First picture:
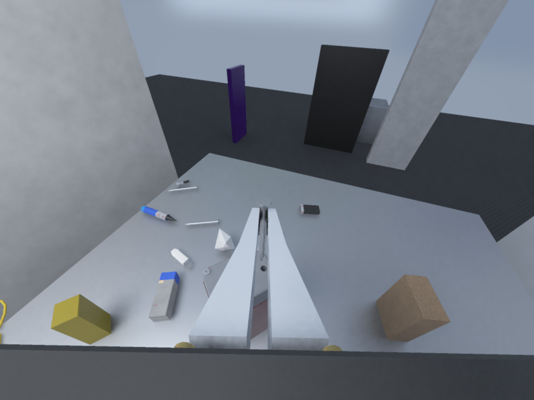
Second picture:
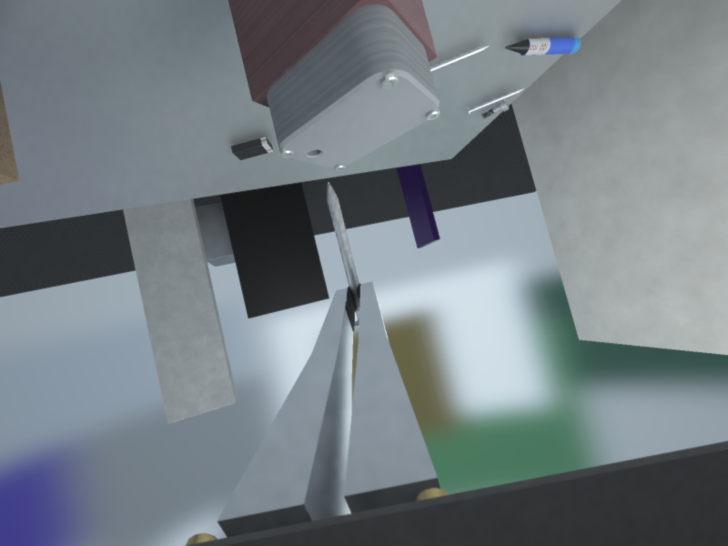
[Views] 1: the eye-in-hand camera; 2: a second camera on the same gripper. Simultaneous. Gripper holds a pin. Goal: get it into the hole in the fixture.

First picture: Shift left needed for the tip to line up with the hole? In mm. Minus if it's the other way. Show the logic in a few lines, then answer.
Tip at x=261, y=261, hole at x=264, y=268
Gap along the axis ≈ 15.6 mm
Pushed straight in, it lands at x=260, y=269
Its miss has a component of 3.2 px left
Scale that way ≈ 0.98 px/mm
Offset = 3.2 / 0.98 = 3.3 mm
So: -3.3
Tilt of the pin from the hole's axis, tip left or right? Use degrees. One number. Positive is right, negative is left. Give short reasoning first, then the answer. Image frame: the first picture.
Tip at x=261, y=261
50 mm back along its center line: x=263, y=221
If it were straight, that would be at x=262, y=227
The difference has a component of 0.7 px right
At about 1.24 px/mm, that's 0.7 / 1.24 = 0.6 mm
Its rear end leans asin(0.6 / 50) = 1° that way, so its tip points left
So: -1
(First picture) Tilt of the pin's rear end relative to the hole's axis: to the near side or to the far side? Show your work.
If it were straight, the pin would be seen about 30° from end-on
It's seen about 39° from end-on
Its rear end leans 39 - 30 = 9° to the far side, so its tip points to the near side
So: Far side
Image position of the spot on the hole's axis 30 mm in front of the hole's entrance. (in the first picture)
x=264, y=251
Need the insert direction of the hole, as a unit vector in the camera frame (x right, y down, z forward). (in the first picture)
[-0.04, 0.74, 0.67]
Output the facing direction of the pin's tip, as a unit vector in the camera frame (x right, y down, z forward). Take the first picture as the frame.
[-0.06, 0.83, 0.55]
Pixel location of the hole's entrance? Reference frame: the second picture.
x=314, y=154
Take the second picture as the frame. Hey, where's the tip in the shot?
x=328, y=182
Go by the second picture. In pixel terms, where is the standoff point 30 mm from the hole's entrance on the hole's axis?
x=329, y=214
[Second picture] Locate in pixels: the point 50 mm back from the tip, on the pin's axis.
x=354, y=284
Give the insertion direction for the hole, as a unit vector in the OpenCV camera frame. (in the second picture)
[-0.24, -0.97, 0.06]
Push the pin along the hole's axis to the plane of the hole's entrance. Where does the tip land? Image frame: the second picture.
x=320, y=150
